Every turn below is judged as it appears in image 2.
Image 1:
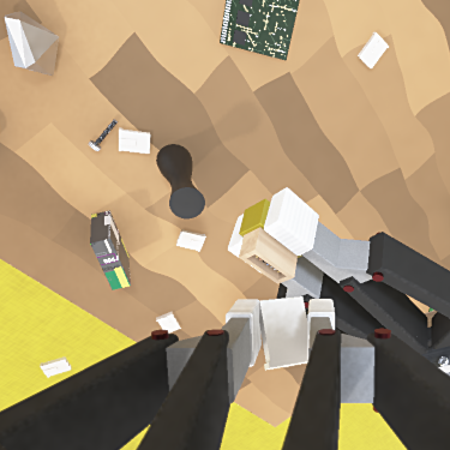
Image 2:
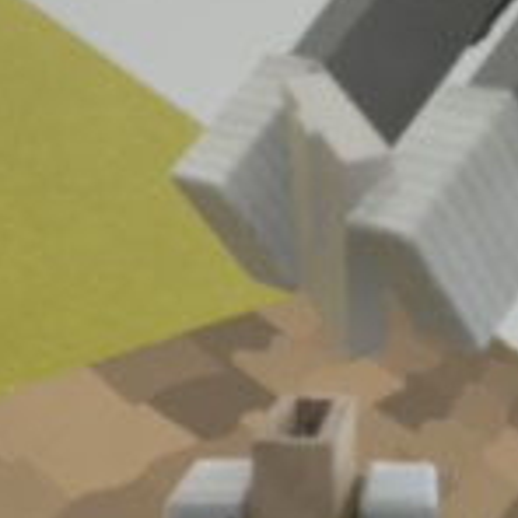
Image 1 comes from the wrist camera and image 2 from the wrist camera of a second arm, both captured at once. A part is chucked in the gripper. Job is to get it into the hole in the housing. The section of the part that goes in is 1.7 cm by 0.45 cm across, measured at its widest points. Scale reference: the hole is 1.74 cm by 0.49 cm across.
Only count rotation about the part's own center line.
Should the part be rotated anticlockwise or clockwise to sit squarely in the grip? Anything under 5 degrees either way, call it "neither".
Anticlockwise
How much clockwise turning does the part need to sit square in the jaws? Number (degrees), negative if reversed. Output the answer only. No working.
-25
